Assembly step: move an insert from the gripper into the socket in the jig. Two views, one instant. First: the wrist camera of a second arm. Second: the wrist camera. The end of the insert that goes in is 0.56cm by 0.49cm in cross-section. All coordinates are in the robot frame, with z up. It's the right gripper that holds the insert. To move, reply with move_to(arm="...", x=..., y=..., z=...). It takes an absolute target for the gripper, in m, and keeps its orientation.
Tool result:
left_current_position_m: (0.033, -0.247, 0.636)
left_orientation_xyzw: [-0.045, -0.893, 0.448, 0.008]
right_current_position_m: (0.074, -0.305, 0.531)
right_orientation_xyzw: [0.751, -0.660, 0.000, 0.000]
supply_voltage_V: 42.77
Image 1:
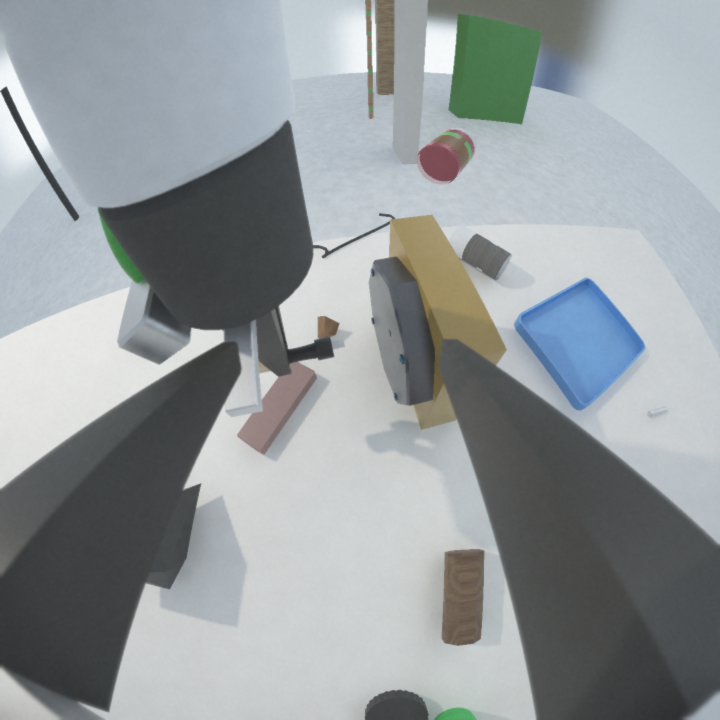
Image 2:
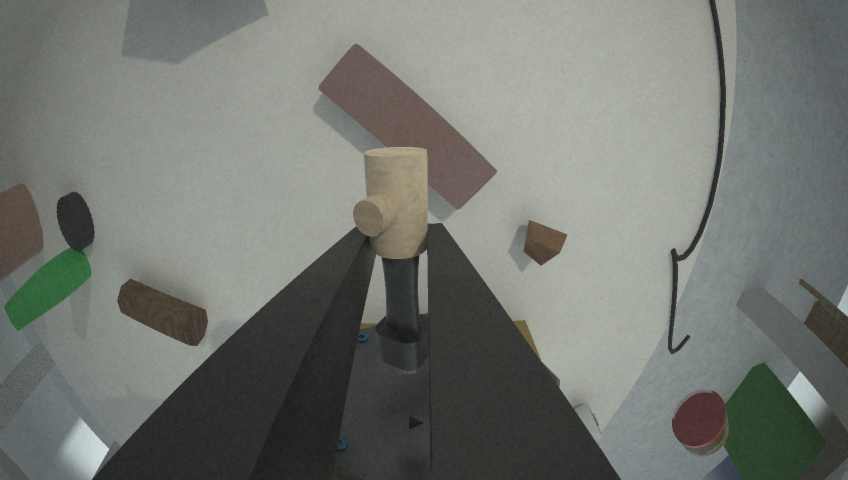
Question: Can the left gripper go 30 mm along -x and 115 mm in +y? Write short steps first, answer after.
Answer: Now at (0.033, -0.247, 0.636)
Move by (-0.030, 0.115, 0.000)
x: 0.033 - 0.030 = 0.003
y: -0.247 + 0.115 = -0.132
z: 0.636 + 0.000 = 0.636
Answer: move_to(arm="left", x=0.003, y=-0.132, z=0.636)
